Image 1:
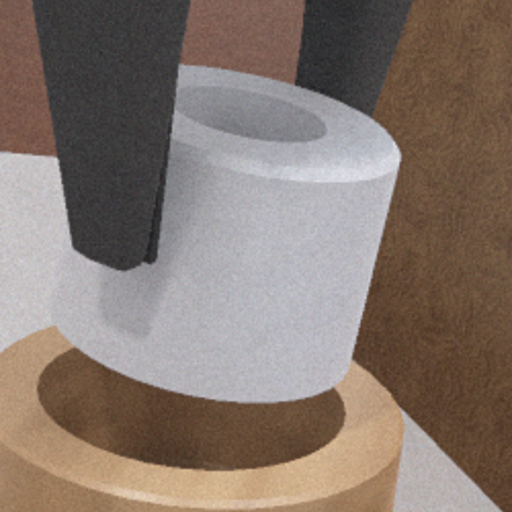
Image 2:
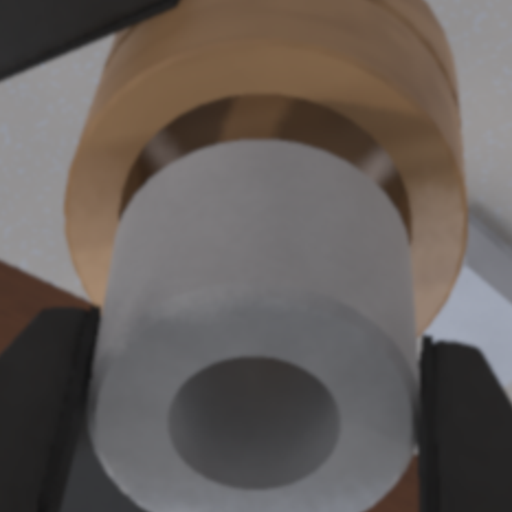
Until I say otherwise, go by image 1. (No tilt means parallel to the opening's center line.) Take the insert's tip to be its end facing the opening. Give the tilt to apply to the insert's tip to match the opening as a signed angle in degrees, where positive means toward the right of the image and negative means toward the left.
+6°
